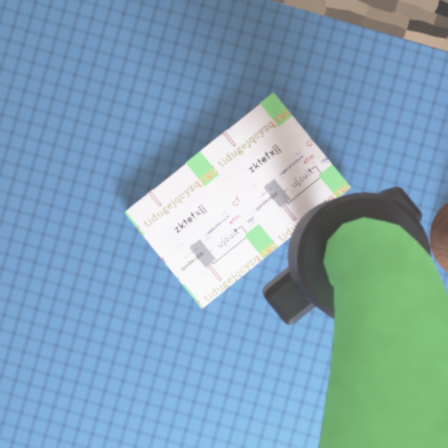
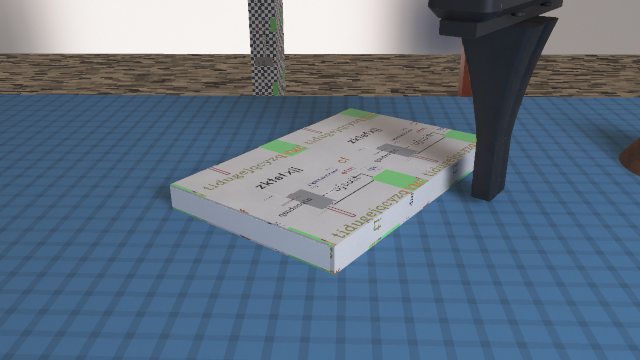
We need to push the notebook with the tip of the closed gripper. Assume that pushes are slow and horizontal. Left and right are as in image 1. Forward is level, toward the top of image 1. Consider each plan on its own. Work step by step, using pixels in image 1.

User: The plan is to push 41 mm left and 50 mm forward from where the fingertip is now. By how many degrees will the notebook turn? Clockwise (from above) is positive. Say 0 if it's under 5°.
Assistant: Center of mass: (237, 200)
Path: (314, 250) to (262, 186)
Looking along the push, its line passes 22 mm right of the center of mass.
Pushing on the right turns it counterclockwise.
Answer: -16

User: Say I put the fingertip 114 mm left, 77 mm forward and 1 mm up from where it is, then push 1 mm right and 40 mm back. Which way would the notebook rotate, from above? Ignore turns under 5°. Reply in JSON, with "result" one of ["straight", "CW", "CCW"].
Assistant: Center of mass: (237, 200)
Path: (169, 153) to (170, 203)
Looking along the push, its line passes 53 mm right of the center of mass.
Pushing on the right turns it counterclockwise.
Answer: {"result": "CCW"}

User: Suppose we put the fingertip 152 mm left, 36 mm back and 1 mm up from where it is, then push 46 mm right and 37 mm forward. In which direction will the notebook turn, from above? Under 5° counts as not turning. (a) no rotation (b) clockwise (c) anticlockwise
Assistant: Center of mass: (237, 200)
Path: (120, 296) to (178, 249)
The line of the push goes through the center of mass.
That leaves almost no lever to turn it.
Answer: a

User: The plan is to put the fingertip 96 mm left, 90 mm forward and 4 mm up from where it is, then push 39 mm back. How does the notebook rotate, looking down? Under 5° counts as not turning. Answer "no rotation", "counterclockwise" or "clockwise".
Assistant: Center of mass: (237, 200)
Path: (192, 135) to (191, 185)
Looking along the push, its line passes 36 mm right of the center of mass.
Pushing on the right turns it counterclockwise.
Answer: counterclockwise

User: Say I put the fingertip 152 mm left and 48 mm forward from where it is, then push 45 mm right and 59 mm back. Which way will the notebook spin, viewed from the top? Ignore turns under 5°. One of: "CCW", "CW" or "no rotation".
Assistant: Center of mass: (237, 200)
Path: (121, 189) to (178, 265)
Looking along the push, its line passes 67 mm right of the center of mass.
Pushing on the right turns it counterclockwise.
Answer: CCW

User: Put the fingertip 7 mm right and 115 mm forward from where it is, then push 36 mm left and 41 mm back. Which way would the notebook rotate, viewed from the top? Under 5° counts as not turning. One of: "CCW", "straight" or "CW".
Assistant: Center of mass: (237, 200)
Path: (323, 104) to (277, 155)
The line of the push goes through the center of mass.
That leaves almost no lever to turn it.
Answer: straight

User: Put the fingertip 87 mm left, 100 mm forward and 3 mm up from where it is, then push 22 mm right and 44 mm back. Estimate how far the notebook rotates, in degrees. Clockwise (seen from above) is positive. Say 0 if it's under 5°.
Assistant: Center of mass: (237, 200)
Path: (203, 123) to (231, 179)
Looking along the push, its line passes 3 mm left of the center of mass.
That leaves almost no lever to turn it.
Answer: 0
